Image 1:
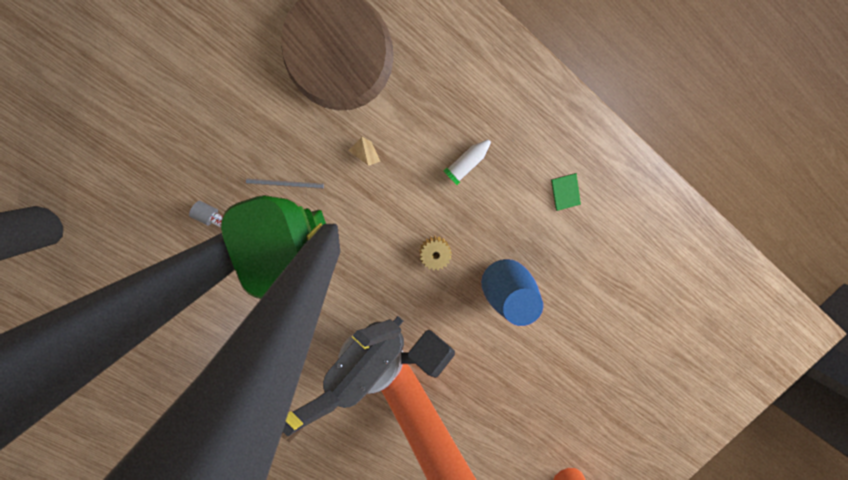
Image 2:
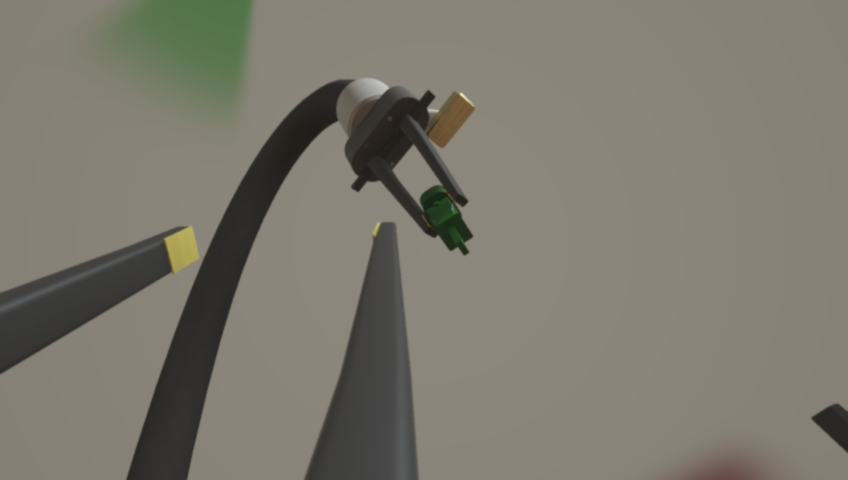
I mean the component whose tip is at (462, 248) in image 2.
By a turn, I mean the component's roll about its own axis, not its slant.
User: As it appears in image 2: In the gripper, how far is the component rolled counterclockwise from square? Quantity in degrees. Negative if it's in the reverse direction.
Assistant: -17

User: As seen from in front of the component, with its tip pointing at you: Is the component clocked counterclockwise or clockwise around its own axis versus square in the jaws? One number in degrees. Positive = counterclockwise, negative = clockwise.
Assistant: -17

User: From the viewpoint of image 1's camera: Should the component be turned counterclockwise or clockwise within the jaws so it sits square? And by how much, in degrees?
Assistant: 17° clockwise
